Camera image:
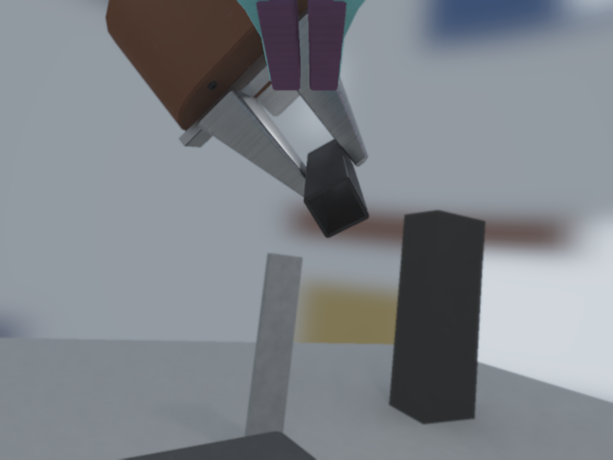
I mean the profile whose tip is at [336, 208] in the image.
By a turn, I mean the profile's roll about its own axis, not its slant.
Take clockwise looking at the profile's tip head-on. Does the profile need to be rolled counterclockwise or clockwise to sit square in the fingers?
Counterclockwise
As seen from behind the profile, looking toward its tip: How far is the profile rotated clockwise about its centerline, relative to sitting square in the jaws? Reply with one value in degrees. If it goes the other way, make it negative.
-11
